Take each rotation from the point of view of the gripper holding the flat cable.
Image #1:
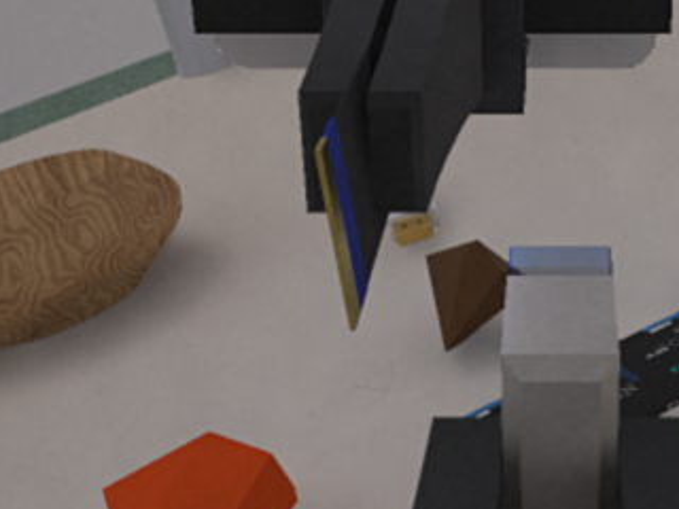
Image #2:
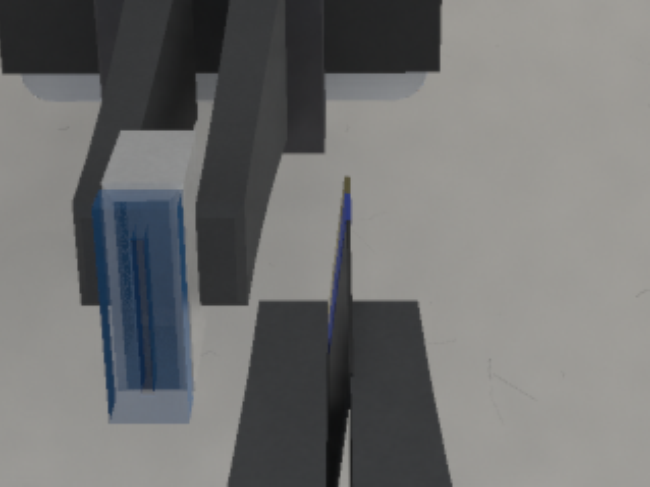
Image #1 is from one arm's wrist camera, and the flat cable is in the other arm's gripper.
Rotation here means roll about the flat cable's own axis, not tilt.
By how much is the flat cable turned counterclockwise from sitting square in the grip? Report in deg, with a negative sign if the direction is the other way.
-6

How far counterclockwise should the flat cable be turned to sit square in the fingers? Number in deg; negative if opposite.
6
